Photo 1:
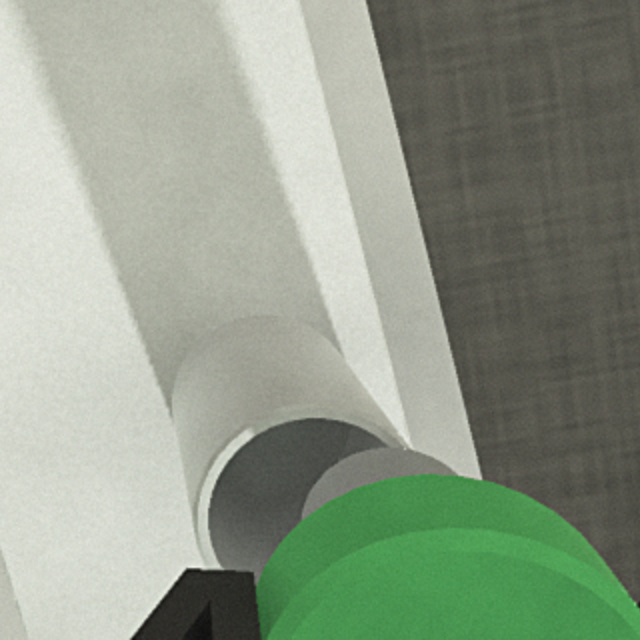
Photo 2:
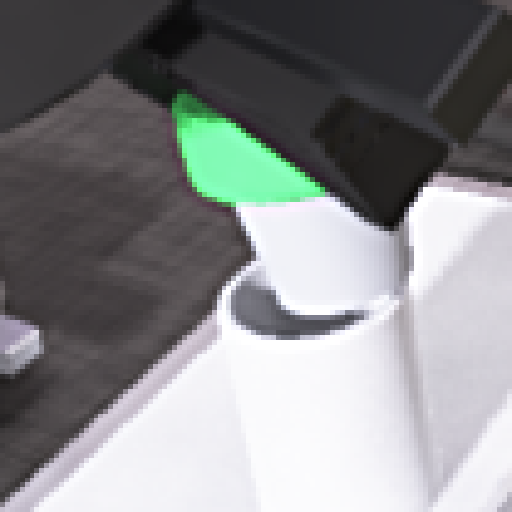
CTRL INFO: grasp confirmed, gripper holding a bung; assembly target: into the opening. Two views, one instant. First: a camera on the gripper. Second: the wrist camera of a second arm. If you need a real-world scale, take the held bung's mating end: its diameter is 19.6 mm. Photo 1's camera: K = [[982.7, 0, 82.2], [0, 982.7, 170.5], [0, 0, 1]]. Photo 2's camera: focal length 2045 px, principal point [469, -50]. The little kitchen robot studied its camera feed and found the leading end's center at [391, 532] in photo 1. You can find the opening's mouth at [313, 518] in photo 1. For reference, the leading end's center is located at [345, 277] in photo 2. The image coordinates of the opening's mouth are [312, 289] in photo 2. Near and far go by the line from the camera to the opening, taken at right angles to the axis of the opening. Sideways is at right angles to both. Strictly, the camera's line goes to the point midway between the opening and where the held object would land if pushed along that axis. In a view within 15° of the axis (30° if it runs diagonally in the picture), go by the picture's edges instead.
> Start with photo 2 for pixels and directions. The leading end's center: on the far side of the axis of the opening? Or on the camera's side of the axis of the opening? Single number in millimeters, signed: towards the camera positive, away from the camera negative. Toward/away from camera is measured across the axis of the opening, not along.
4.8
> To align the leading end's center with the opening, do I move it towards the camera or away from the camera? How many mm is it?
4.8 mm away
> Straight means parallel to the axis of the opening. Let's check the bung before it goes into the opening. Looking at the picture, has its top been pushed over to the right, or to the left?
Left
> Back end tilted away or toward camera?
away
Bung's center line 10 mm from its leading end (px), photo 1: [413, 593]
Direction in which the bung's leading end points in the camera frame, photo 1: [0.12, -0.14, 0.98]
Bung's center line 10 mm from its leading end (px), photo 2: [325, 201]
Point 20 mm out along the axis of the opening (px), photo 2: [282, 142]
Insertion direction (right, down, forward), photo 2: [0.14, 0.91, 0.39]
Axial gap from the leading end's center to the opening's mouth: 3.6 mm
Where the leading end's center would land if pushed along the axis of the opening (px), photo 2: [350, 303]
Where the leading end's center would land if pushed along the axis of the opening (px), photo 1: [379, 513]
